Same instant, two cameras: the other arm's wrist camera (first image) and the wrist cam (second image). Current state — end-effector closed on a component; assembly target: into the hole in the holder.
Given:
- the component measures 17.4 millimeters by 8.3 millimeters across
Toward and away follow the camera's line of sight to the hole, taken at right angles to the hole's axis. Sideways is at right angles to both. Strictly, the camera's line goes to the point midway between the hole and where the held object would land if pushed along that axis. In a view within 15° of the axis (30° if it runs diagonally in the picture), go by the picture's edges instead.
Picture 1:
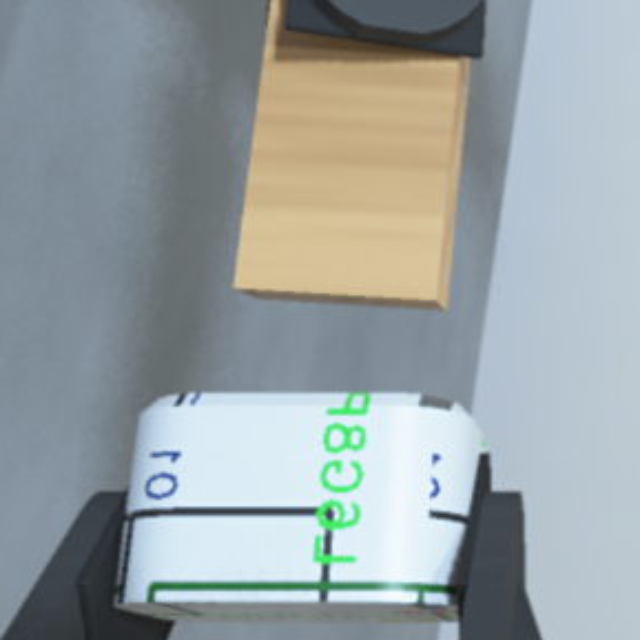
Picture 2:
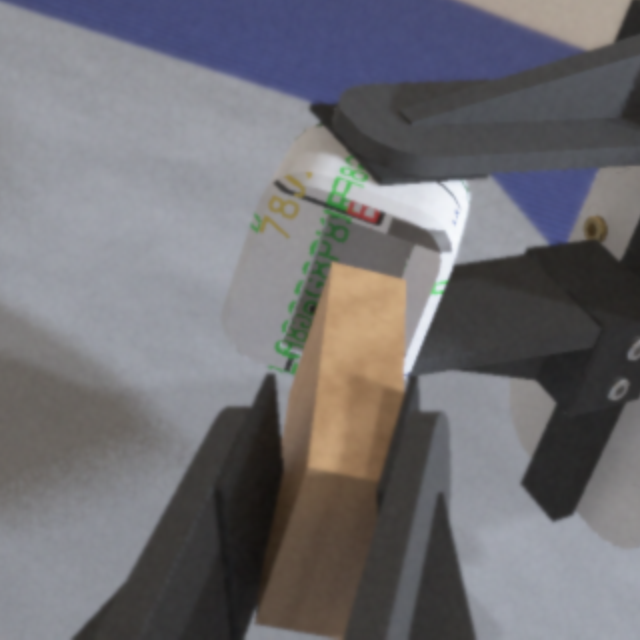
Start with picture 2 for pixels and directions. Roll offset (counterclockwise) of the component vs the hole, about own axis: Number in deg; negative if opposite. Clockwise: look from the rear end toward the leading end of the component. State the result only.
+2
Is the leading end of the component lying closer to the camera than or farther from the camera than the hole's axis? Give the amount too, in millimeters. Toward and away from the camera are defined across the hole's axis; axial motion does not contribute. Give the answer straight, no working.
1.5 mm closer
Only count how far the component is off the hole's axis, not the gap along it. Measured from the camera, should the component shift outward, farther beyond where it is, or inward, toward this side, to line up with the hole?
Outward
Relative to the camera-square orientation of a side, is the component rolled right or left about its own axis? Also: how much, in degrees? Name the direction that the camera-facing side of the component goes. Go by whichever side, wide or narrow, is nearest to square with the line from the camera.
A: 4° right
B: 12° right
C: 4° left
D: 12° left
B
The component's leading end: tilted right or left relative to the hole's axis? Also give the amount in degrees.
9° left
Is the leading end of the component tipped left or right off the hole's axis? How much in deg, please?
9° left
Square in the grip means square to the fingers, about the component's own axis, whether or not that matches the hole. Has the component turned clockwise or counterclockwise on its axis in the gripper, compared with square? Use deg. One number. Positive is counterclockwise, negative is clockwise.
-20
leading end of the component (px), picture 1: (343, 299)
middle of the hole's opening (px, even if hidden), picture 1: (321, 415)
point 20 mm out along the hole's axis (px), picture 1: (340, 195)
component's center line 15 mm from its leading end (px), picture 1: (361, 133)
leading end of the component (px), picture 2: (347, 336)
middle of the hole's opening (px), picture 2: (346, 296)
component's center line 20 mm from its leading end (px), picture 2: (337, 446)
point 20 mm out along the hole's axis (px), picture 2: (306, 395)
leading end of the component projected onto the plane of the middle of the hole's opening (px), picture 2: (364, 292)
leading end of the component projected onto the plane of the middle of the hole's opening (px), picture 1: (334, 411)
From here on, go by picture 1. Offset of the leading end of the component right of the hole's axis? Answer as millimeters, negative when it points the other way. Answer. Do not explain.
+1.1
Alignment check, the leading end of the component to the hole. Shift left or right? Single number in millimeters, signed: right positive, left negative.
-1.1
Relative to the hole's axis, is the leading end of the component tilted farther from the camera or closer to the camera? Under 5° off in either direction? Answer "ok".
farther
